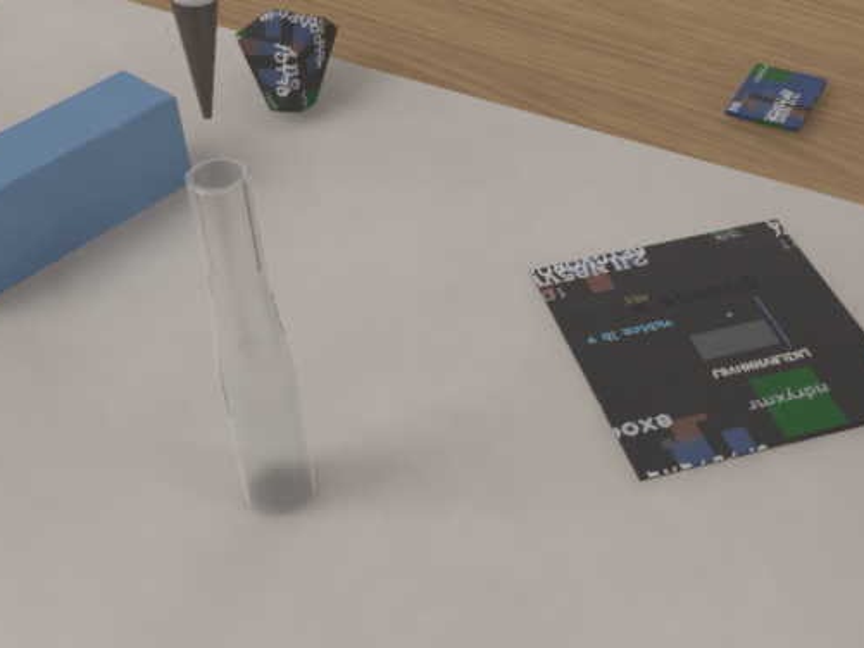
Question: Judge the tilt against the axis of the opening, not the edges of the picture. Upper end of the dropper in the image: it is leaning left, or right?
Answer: right
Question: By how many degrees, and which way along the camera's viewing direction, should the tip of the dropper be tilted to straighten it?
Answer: 3° away from the camera
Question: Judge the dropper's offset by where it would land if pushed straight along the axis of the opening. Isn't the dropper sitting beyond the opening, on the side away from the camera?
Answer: Yes
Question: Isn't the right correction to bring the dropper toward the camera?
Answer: Yes
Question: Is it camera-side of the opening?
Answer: No.
